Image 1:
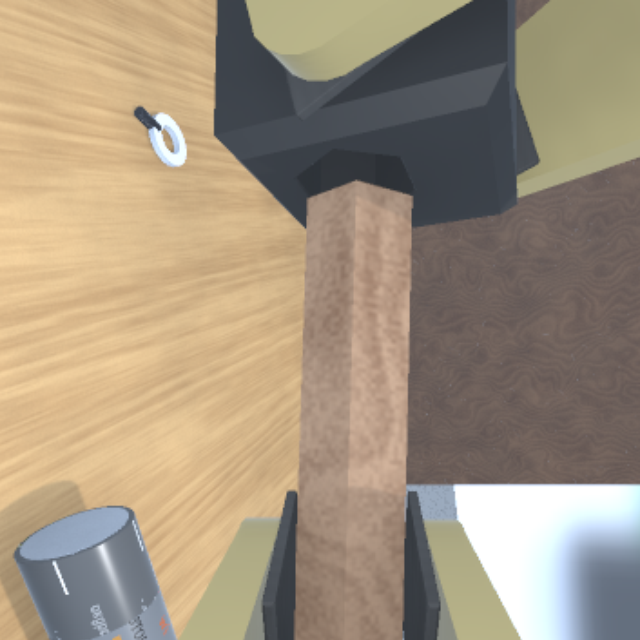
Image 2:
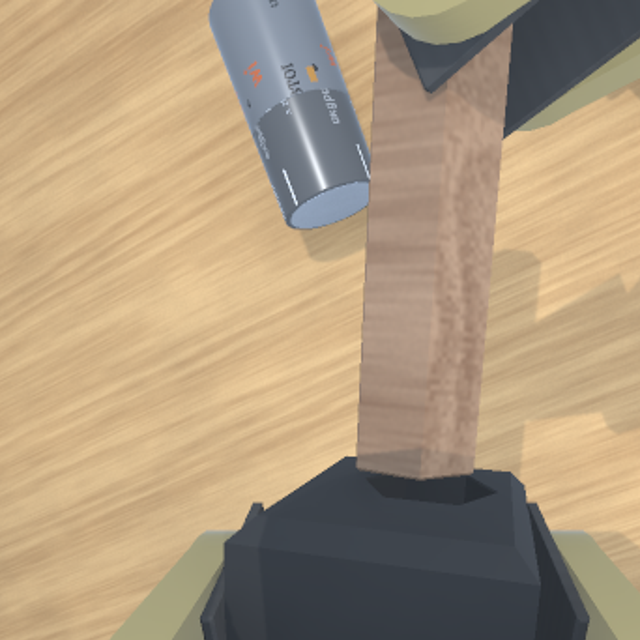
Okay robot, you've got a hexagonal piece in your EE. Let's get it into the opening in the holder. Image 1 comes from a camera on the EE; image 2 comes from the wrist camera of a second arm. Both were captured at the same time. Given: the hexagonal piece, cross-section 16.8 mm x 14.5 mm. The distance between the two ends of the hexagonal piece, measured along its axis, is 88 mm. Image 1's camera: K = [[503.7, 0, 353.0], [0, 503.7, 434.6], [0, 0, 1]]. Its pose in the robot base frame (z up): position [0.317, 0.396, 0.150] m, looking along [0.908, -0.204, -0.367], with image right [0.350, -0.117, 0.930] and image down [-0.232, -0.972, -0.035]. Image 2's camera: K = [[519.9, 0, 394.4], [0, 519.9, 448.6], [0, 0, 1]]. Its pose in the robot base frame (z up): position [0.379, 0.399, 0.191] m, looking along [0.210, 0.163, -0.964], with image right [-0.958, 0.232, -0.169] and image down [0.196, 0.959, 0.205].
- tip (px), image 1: (361, 210)
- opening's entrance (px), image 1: (356, 185)
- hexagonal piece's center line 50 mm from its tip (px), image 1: (352, 555)
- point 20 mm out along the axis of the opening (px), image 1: (355, 324)
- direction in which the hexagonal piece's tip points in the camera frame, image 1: [0.03, -1.00, 0.05]
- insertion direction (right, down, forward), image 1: [0.01, -1.00, 0.05]
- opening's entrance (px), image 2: (429, 485)
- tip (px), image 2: (411, 465)
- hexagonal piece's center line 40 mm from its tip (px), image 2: (433, 133)
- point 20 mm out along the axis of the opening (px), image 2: (440, 328)
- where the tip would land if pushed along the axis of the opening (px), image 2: (410, 482)
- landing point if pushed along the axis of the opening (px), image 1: (361, 194)

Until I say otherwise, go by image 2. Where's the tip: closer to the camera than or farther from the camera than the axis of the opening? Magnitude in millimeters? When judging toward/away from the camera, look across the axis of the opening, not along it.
0 mm

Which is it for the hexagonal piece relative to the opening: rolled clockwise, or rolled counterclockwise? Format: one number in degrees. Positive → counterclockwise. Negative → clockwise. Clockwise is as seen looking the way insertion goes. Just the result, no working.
-14

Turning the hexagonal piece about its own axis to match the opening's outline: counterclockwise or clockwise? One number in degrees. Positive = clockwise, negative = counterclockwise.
-14

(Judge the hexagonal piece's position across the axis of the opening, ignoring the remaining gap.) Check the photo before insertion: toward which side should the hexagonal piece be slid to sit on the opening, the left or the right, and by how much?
The right, 3 mm

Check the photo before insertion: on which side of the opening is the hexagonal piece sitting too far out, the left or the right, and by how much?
The left, 3 mm

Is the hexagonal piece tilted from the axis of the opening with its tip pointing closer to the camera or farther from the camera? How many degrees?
closer, 1 degree

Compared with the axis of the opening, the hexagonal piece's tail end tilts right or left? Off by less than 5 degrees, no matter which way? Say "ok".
ok
